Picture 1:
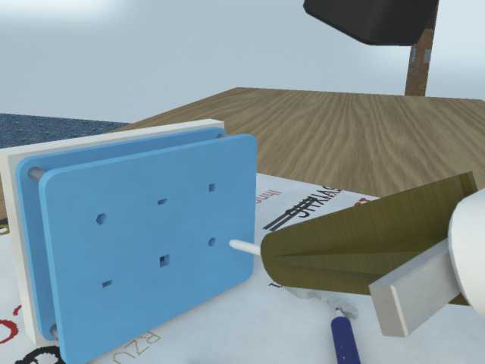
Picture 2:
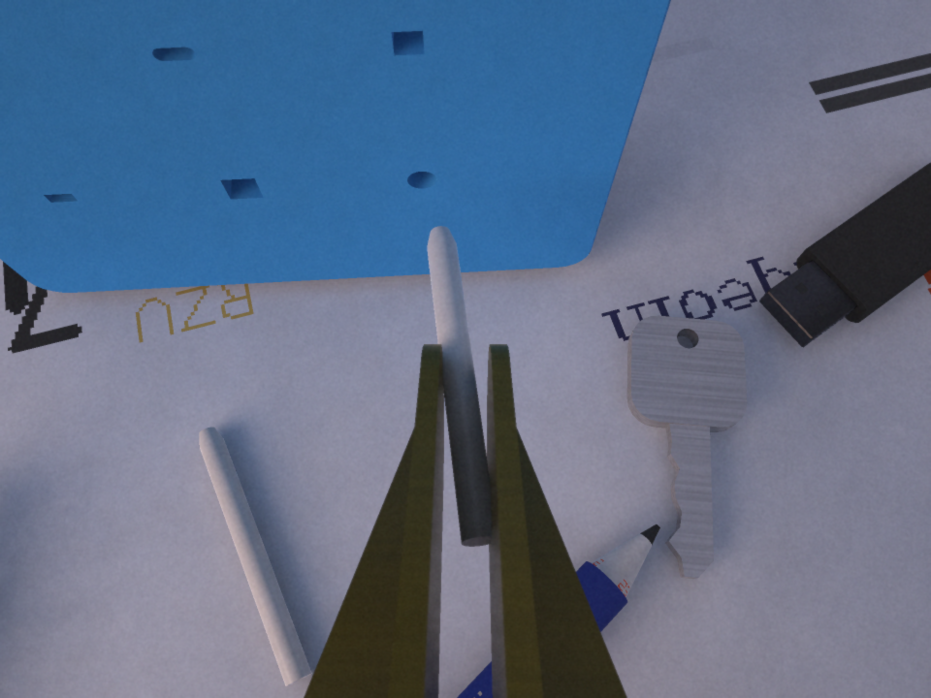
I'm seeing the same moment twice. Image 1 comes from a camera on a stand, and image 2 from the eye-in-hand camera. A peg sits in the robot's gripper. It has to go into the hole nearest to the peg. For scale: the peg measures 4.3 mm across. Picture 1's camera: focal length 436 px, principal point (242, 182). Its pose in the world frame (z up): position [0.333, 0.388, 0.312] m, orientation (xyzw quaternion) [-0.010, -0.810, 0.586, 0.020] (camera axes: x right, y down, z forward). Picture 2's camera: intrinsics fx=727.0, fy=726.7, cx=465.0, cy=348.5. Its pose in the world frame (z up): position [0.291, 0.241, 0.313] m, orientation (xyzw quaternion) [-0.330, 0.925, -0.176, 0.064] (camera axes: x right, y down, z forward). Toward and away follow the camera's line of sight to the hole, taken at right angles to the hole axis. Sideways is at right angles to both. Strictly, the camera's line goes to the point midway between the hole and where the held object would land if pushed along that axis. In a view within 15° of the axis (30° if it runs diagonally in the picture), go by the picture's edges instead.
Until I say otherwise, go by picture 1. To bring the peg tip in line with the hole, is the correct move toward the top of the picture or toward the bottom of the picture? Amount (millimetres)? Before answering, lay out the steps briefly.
Tip at (231, 242), hole at (212, 241)
Gap along the axis ≈ 11.1 mm
Pushed straight in, it lands at (215, 235)
Its miss has a component of 7.5 px toward the top of the picture
Scale that way ≈ 2.07 px/mm
Offset = 7.5 / 2.07 = 3.6 mm
=> 3.6 mm down
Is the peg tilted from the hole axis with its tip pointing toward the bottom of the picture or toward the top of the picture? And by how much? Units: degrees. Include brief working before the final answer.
Tip at (231, 242)
10 mm back along its center line: (247, 247)
If it were straight, that would be at (246, 250)
The difference has a component of 3.1 px toward the top of the picture
At about 2.21 px/mm, that's 3.1 / 2.21 = 1.4 mm
Its tail end leans asin(1.4 / 10) = 8° that way, so its tip points toward the bottom of the picture
=> 8 deg down
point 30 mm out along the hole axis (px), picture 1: (256, 264)
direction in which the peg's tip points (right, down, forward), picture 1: [-0.75, -0.10, 0.66]
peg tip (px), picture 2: (440, 232)
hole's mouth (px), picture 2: (422, 180)
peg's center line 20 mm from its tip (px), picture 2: (455, 351)
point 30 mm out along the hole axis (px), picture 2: (429, 360)
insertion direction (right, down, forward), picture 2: [-0.06, -0.93, 0.37]
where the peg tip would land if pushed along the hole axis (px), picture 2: (436, 168)
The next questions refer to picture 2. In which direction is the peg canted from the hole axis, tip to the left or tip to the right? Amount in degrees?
3 deg left
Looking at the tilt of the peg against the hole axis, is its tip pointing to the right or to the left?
left
